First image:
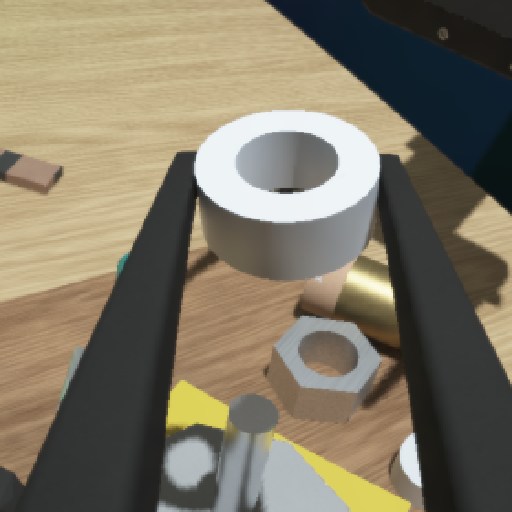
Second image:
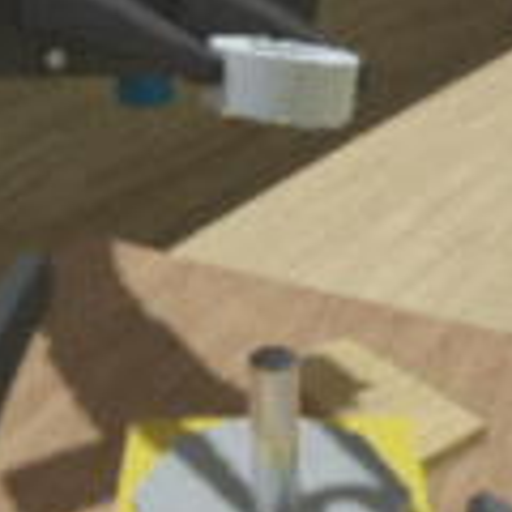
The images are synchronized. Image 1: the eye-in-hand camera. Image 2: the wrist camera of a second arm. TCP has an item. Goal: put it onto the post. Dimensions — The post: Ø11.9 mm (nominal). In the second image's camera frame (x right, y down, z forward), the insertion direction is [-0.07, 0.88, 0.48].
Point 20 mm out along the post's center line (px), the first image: (265, 358)
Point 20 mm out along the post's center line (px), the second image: (272, 281)
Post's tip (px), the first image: (253, 413)
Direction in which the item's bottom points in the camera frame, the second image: [-0.17, 0.93, 0.32]
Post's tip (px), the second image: (273, 358)
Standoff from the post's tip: 58.6 mm
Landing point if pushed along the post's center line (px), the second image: (276, 353)
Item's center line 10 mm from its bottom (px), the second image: (282, 63)
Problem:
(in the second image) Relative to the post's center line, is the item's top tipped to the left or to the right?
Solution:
Right
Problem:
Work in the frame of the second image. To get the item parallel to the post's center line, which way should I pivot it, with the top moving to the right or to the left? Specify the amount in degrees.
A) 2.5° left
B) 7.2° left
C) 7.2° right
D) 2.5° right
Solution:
B
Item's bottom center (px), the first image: (288, 218)
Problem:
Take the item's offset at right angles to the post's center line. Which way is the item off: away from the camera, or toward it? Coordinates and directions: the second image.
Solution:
away
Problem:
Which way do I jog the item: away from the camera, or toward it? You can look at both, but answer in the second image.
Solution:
toward
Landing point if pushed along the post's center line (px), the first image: (245, 418)
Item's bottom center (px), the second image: (276, 110)
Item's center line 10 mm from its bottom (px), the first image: (287, 173)
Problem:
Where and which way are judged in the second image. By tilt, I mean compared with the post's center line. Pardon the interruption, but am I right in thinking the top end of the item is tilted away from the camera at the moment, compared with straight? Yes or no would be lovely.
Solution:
Yes
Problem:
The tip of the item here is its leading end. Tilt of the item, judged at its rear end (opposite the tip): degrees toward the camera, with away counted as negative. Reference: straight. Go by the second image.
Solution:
-8.9°
